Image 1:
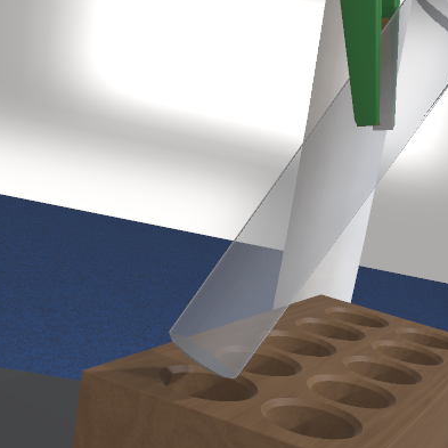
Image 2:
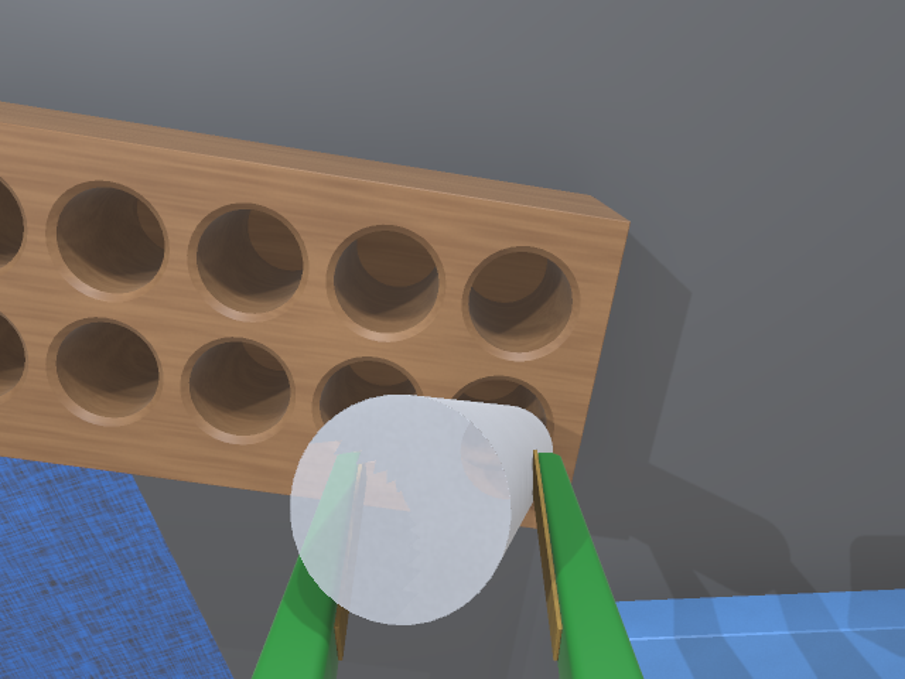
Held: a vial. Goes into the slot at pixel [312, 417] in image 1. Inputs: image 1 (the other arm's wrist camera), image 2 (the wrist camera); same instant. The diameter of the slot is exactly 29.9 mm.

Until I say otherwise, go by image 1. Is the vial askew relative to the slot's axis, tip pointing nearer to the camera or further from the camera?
Nearer
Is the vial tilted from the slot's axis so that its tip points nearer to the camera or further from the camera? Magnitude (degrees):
Nearer, 5°
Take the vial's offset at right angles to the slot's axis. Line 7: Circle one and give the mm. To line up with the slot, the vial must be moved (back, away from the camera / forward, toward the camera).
Forward, toward the camera, 13.7 mm
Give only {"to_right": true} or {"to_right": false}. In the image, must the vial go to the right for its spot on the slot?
{"to_right": true}
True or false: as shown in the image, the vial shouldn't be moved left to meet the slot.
True
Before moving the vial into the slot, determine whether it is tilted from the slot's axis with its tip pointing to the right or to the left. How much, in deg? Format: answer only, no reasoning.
Left, 24°
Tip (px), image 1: (201, 356)
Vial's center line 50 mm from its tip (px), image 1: (289, 234)
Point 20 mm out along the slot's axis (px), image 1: (324, 360)
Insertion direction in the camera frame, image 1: [-0.22, 0.93, 0.28]
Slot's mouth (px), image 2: (521, 305)
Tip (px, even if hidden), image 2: (506, 451)
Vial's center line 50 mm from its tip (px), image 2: (485, 463)
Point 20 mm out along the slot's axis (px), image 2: (528, 324)
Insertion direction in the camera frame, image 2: [-0.01, -0.30, 0.95]
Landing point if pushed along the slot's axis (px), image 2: (504, 438)
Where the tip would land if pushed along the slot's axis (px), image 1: (197, 381)
